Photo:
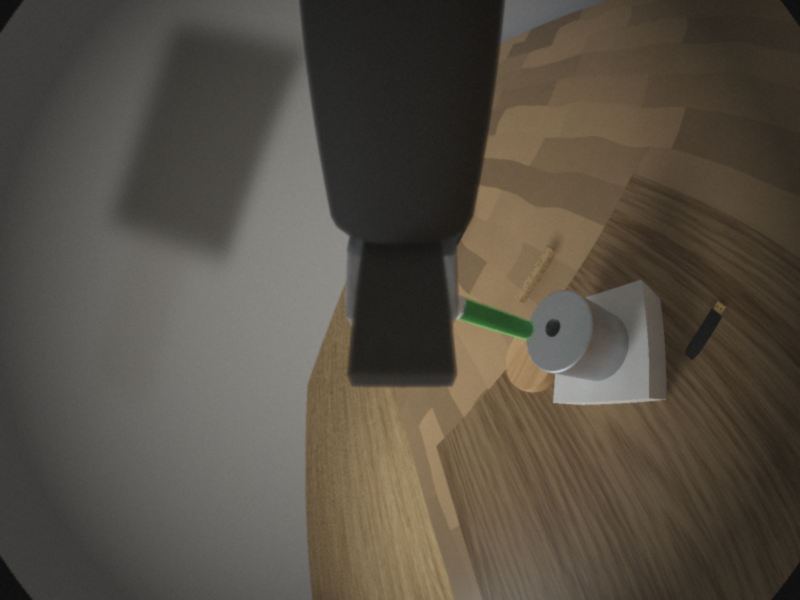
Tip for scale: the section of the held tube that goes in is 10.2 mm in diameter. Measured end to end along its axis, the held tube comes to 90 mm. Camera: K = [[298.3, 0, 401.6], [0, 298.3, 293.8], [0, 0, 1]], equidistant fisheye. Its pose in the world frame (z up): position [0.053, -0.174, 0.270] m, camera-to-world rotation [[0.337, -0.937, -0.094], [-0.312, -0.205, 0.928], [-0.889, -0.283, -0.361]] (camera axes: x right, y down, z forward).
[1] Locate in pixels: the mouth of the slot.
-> [552, 327]

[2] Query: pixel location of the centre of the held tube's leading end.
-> [528, 330]

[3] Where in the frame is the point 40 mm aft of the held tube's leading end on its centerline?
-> [467, 310]

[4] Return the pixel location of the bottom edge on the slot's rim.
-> [549, 336]

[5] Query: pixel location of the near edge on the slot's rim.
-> [559, 330]

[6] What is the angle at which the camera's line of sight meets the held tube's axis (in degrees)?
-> 44°

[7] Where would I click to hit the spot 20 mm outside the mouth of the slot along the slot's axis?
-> [531, 319]

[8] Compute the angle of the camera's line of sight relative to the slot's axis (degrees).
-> 39°

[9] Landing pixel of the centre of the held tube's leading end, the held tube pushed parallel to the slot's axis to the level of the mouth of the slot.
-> [560, 341]

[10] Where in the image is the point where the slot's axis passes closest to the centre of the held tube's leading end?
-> [520, 315]

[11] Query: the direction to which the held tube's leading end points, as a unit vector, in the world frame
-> [0.00, 0.00, -1.00]

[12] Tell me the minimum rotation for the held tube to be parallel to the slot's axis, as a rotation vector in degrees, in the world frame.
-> [0, 0, 0]

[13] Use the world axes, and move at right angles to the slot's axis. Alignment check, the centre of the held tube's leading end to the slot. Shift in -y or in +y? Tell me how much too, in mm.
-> +y, 9.4 mm

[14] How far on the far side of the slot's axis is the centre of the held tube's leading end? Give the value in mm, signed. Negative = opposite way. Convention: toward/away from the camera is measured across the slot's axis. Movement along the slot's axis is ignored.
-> -9.1

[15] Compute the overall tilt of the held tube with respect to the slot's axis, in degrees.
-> 0°
